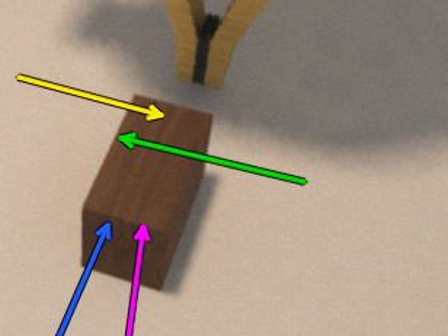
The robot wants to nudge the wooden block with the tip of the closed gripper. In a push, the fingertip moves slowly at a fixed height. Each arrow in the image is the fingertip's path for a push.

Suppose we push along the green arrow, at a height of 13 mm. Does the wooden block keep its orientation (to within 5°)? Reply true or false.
false
